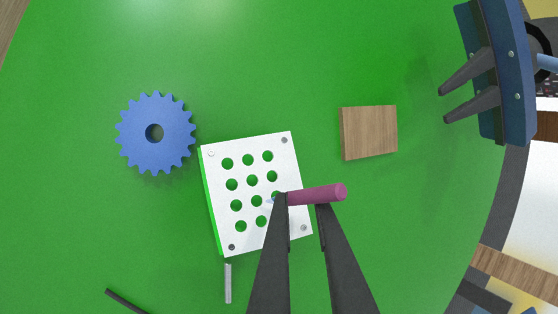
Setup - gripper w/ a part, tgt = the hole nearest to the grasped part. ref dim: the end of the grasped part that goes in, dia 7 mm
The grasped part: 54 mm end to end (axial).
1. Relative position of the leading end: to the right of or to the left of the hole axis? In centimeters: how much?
0.28 cm right

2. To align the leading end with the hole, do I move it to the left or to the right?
left

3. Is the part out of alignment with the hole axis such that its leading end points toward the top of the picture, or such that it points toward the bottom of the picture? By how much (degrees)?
4° down
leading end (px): (266, 201)
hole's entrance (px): (256, 200)
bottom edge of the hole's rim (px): (256, 207)
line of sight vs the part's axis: 34°

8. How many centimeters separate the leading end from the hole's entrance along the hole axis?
Unclear when looking along the axis: probably 0.60 to 2.20 cm. A side view would settle it.
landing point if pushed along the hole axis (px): (261, 201)
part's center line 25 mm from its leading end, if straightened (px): (279, 202)
